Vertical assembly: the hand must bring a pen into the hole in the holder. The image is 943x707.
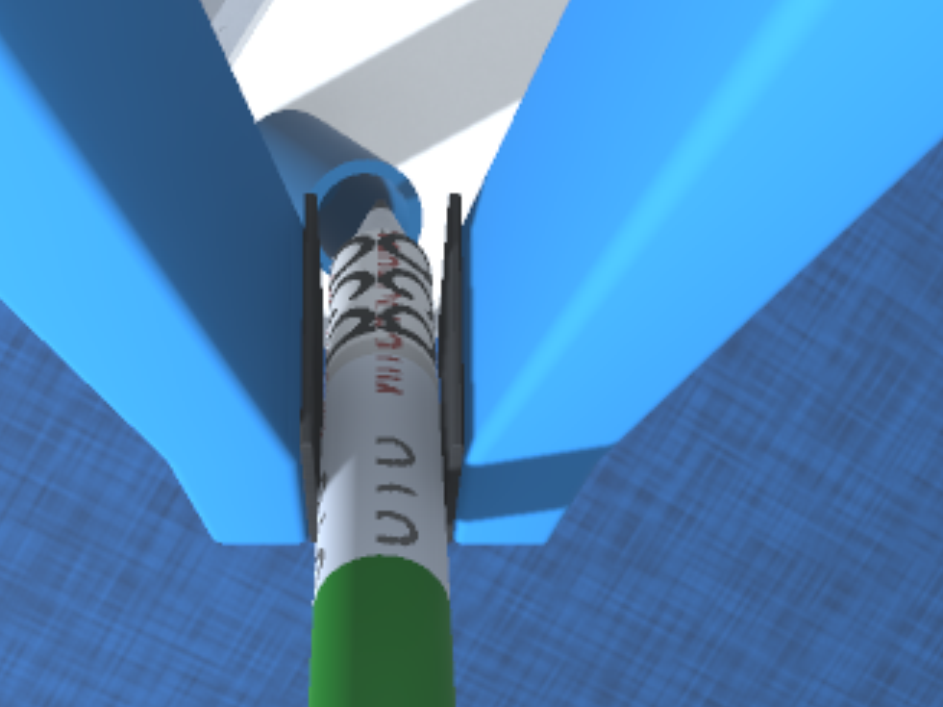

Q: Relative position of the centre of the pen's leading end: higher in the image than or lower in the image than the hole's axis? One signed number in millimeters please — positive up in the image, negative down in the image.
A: 1.9

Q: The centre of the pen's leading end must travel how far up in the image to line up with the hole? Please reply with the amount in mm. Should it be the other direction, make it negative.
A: -1.9

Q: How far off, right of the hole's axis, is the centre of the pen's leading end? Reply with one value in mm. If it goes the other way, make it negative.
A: 1.9

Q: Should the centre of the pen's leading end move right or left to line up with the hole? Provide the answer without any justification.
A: Left

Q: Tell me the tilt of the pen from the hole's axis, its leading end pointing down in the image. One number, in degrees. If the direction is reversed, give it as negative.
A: -11.0

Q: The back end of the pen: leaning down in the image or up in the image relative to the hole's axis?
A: Down

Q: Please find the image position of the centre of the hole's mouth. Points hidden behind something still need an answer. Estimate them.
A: (362, 221)

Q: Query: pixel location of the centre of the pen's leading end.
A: (380, 204)

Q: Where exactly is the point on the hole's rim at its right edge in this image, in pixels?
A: (409, 219)

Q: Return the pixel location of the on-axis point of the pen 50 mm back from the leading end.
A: (381, 431)

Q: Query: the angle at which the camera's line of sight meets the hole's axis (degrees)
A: 20.0°

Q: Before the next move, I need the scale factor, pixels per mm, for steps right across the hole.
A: 8.9

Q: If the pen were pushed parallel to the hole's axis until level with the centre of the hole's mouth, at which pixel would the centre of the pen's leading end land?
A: (379, 203)
